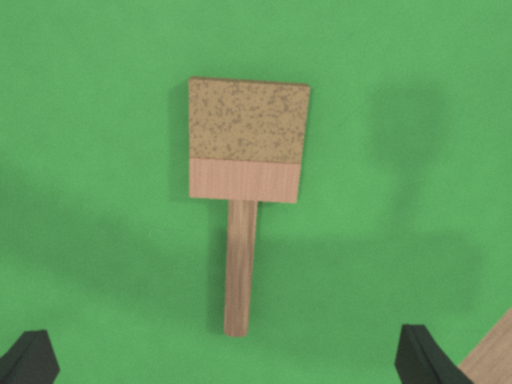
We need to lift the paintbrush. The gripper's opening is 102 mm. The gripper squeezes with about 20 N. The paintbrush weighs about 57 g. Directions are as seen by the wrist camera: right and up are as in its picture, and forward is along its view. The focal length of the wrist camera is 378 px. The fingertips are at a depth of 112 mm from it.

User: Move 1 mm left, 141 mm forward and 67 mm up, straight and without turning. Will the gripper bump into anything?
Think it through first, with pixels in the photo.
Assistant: Path of the gripper's tip: [225, 346] to [241, 161]
Height above the table: 142 mm to -14 mm
After 143 mm, a finger hits the table at [324, 156].
Answer: Yes.

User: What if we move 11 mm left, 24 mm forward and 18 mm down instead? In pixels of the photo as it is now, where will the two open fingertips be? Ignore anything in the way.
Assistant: [58, 371] and [341, 366]

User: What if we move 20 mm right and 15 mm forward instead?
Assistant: [137, 330] and [439, 326]

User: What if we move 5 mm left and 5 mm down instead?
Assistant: [36, 365] and [379, 360]
